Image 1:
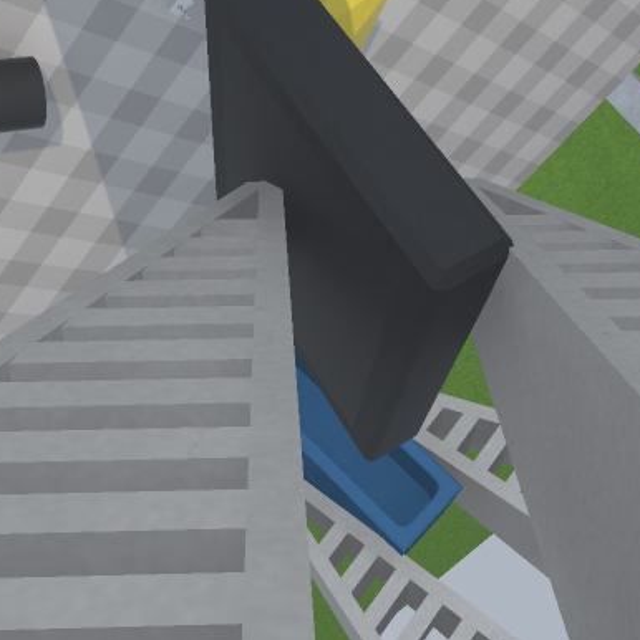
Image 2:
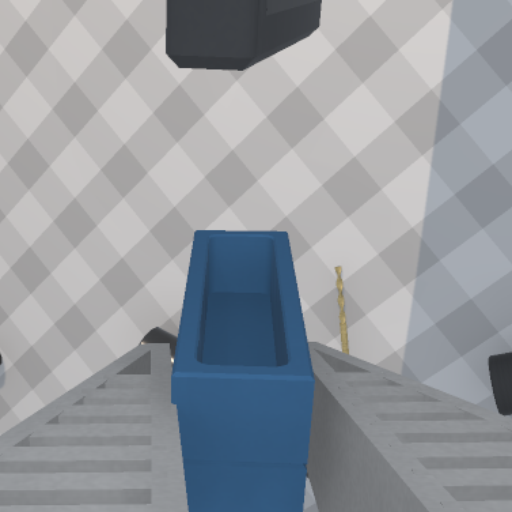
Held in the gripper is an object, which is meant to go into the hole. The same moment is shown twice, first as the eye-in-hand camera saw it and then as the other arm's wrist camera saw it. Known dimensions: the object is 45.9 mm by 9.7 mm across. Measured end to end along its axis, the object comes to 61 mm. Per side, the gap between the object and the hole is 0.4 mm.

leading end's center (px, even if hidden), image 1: (312, 325)
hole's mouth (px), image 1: (327, 413)
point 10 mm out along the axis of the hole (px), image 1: (330, 396)
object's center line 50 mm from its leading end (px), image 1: (338, 149)
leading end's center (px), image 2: (255, 49)
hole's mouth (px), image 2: (241, 287)
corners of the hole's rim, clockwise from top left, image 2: (209, 234), (272, 235), (289, 366), (195, 363)
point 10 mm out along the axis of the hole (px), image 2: (244, 216)
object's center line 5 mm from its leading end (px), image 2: (257, 6)
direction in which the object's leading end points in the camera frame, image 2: [0.00, 0.88, 0.47]
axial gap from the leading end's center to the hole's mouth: 0.030 m
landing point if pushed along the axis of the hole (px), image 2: (246, 271)
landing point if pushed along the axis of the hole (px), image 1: (305, 387)
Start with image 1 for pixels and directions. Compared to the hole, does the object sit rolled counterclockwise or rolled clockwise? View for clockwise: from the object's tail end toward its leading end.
clockwise
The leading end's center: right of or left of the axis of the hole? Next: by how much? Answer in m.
left, 0.005 m
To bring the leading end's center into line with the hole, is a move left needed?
no
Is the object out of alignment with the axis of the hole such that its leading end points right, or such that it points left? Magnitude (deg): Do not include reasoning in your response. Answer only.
left, 1°
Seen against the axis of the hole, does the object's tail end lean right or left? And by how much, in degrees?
right, 1°
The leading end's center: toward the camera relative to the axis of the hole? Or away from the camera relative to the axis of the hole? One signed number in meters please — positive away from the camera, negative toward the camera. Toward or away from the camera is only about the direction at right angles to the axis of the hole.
0.004
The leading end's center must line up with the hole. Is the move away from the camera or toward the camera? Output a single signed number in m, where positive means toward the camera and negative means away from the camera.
0.004
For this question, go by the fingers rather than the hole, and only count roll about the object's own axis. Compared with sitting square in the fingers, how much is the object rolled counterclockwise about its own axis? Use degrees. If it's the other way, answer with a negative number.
30
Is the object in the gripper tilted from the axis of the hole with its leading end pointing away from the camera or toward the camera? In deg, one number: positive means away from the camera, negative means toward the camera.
-1
